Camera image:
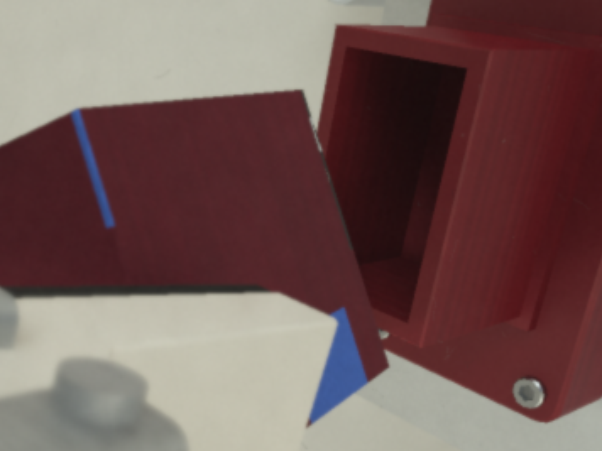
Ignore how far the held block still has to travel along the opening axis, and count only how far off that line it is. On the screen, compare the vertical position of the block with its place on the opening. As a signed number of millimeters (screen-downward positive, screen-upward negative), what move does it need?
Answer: -6.9 mm
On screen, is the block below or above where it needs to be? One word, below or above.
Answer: below
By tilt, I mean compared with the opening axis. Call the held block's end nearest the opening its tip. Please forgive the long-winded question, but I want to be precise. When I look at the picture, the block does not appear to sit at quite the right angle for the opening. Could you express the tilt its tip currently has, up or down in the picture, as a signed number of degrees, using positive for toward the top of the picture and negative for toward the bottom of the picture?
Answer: +4°
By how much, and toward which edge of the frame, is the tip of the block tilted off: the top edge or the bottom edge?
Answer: 4° toward the top edge
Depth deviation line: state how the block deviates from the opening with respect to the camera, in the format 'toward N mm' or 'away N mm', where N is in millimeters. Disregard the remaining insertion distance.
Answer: toward 2.9 mm
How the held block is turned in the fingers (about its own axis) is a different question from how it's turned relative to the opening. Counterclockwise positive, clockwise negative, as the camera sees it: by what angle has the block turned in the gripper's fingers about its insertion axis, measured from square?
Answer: 31°
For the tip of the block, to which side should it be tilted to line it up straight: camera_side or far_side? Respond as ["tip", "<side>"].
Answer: ["tip", "camera_side"]
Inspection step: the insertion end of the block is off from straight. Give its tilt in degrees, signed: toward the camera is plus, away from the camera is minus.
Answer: -14°
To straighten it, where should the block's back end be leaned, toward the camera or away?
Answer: It should be leaned away from the camera.
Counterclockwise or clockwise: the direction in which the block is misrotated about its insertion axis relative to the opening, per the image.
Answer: counterclockwise
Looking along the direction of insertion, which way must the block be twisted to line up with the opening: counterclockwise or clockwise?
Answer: clockwise
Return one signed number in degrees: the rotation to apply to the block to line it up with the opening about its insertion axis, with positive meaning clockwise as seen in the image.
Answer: 30
